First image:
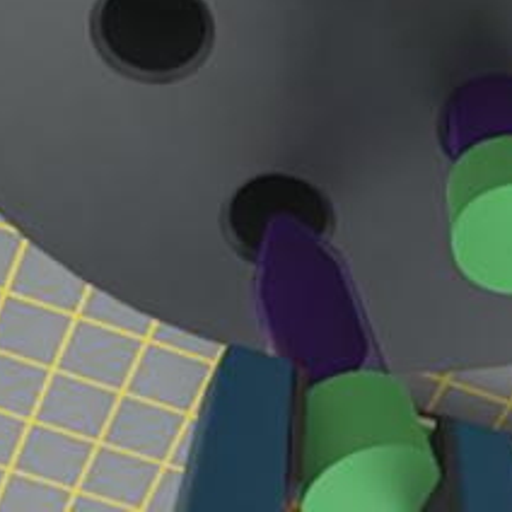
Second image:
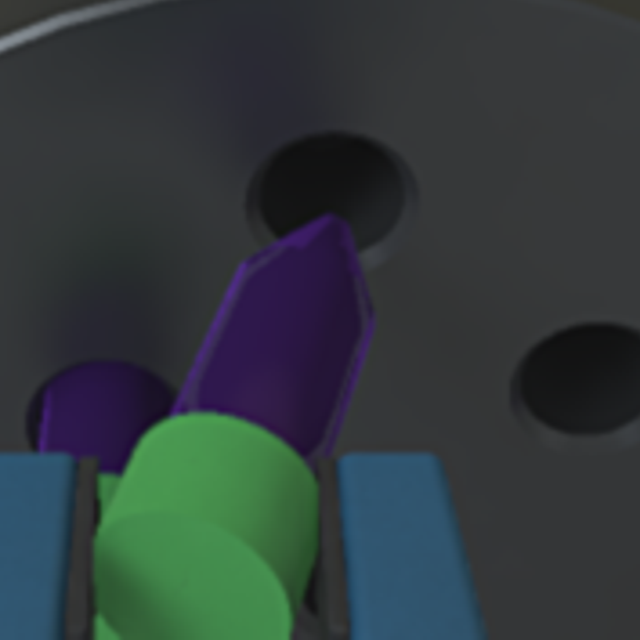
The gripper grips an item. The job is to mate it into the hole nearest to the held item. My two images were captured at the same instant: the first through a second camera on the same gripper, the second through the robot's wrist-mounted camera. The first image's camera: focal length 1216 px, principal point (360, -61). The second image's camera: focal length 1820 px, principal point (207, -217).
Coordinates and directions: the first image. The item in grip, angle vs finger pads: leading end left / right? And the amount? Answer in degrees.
17 degrees left

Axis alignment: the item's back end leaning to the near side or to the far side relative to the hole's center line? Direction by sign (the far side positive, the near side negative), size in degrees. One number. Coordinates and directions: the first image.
4

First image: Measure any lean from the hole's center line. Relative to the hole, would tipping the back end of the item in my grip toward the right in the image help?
No

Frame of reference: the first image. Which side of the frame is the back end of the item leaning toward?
Right

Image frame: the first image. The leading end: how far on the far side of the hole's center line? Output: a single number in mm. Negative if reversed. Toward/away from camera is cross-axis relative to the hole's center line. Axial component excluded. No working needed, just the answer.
-1.6

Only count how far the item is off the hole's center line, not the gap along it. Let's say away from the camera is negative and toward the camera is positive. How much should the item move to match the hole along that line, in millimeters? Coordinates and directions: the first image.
-1.6 mm
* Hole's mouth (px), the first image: (277, 221)
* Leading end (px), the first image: (280, 221)
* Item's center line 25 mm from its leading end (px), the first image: (318, 337)
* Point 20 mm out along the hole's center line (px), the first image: (268, 303)
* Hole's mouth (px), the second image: (332, 205)
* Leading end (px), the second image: (333, 229)
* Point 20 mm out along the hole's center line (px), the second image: (345, 326)
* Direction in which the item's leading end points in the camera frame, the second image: [0.30, -0.37, 0.88]
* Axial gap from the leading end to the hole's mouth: 2.1 mm
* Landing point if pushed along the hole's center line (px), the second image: (332, 218)
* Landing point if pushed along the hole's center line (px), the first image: (280, 213)
